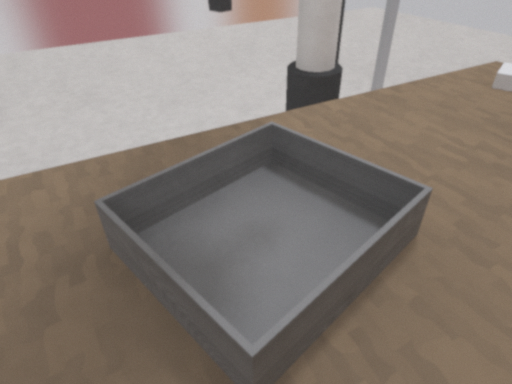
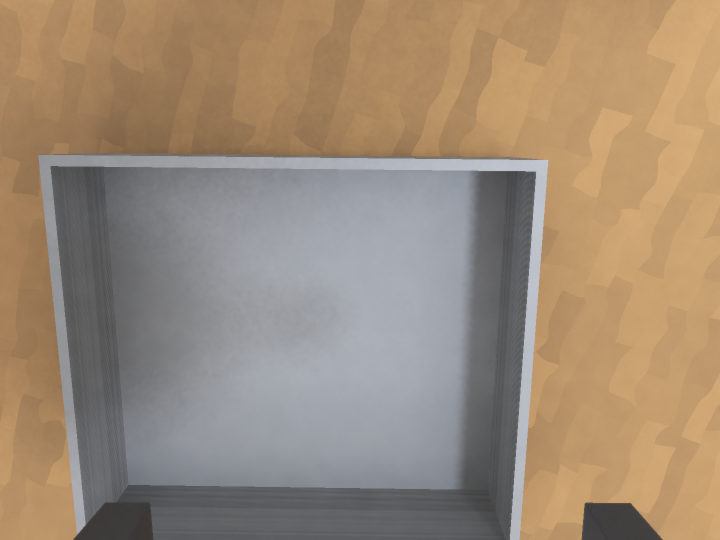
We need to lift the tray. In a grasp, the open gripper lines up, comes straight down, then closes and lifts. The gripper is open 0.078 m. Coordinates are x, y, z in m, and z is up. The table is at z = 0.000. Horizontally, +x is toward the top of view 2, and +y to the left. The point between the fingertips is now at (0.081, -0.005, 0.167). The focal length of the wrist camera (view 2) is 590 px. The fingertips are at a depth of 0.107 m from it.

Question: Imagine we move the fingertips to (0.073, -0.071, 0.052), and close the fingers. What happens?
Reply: The fingers miss it, and close on air.
